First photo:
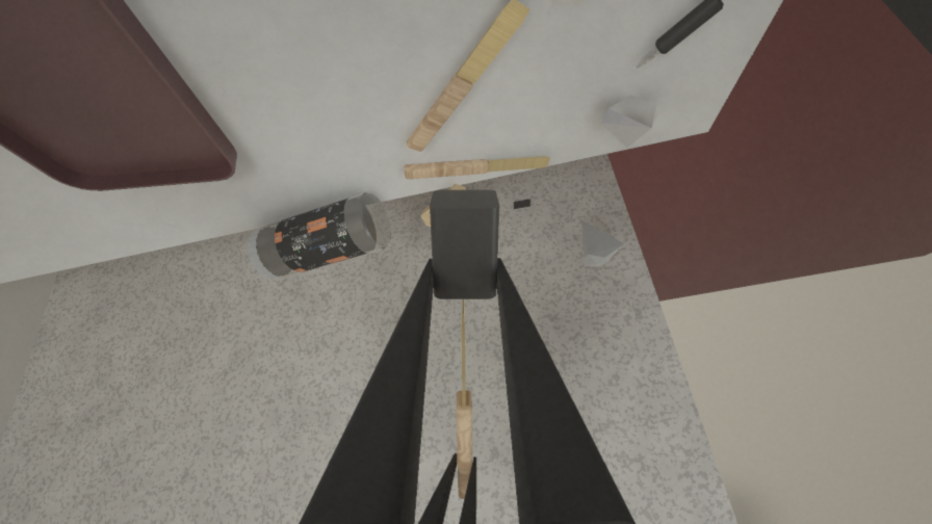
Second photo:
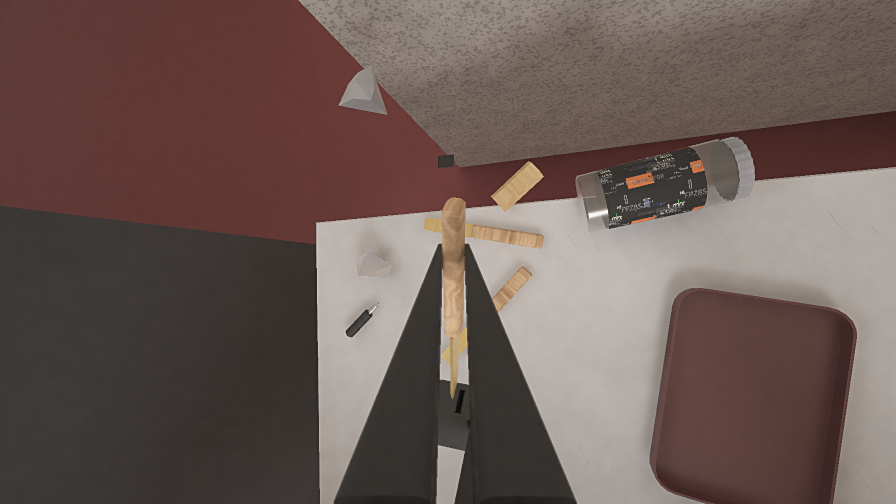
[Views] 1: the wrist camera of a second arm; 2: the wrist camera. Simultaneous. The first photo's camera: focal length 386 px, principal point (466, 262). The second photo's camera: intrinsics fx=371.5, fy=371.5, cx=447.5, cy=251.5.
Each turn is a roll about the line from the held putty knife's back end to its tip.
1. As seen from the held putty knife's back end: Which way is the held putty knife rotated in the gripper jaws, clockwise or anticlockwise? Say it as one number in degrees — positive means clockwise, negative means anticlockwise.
12
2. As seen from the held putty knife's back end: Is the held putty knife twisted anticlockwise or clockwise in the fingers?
clockwise
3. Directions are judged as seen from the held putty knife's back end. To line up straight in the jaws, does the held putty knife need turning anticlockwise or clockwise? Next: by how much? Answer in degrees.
anticlockwise, 12°
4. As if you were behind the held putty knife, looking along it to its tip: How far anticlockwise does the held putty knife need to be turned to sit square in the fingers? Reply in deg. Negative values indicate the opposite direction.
12
